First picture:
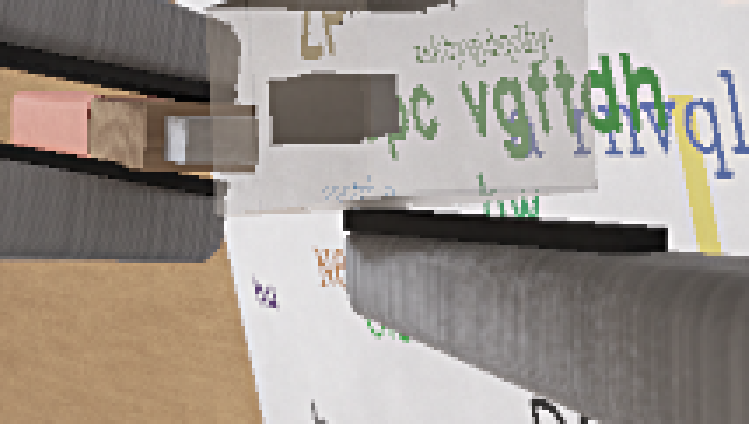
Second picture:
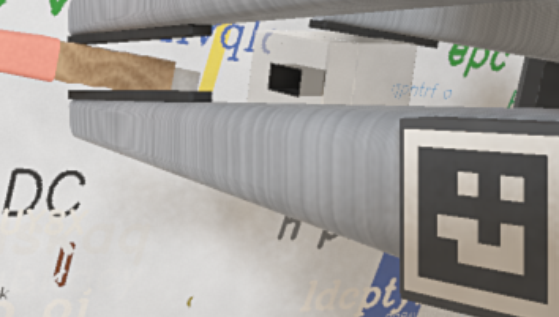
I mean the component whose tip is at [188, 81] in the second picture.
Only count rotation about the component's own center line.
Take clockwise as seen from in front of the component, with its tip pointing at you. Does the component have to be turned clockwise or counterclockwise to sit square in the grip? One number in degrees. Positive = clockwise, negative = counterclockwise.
7
